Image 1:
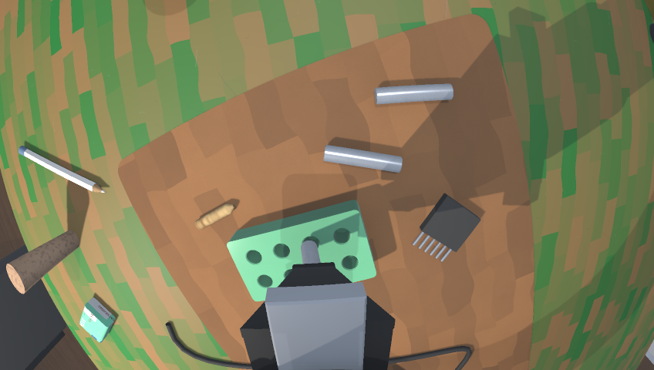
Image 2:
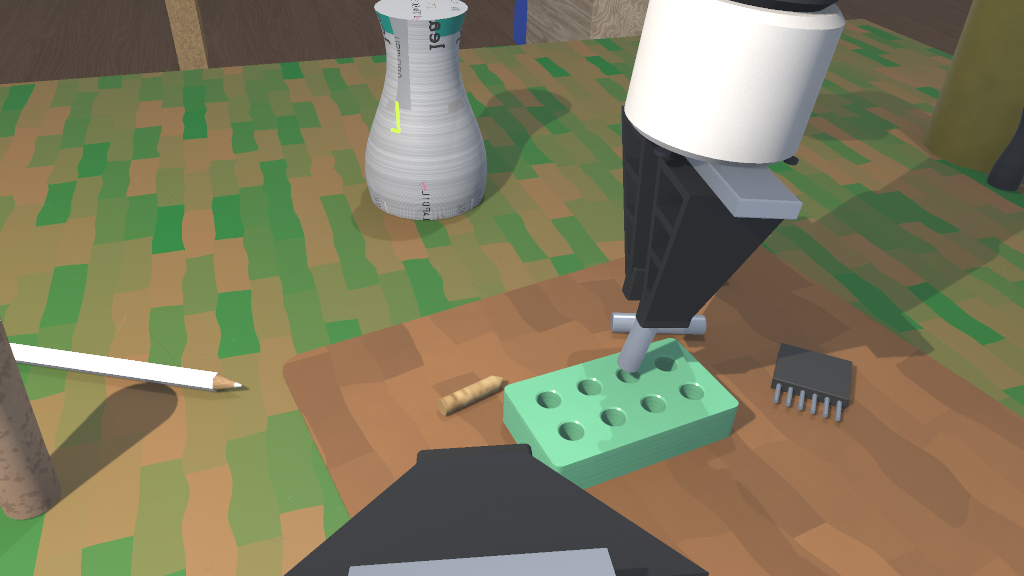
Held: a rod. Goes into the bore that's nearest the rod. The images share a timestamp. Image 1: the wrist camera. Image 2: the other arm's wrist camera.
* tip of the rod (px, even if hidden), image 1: (308, 246)
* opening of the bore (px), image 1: (311, 244)
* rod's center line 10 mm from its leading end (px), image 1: (310, 257)
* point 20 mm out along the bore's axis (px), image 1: (307, 261)
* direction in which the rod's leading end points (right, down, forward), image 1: [-0.15, -0.38, 0.91]
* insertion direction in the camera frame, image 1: [0.04, -0.28, 0.96]
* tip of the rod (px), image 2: (627, 364)
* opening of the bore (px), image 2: (628, 374)
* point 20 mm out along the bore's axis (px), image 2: (634, 336)
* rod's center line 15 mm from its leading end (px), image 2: (639, 339)
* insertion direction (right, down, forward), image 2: [-0.03, 0.82, 0.57]
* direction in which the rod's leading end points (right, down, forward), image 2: [-0.23, 0.75, 0.62]
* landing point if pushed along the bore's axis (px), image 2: (626, 373)
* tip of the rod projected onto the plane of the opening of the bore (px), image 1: (309, 243)

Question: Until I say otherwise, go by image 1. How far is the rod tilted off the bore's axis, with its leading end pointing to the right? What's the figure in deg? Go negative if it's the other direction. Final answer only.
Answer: -12

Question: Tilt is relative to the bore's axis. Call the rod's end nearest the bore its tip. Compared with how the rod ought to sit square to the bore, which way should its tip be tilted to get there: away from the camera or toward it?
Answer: Away from the camera

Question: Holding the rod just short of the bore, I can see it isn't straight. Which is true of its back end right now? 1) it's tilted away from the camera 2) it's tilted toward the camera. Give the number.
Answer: 1

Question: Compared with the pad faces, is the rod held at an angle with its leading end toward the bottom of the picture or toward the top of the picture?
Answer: up
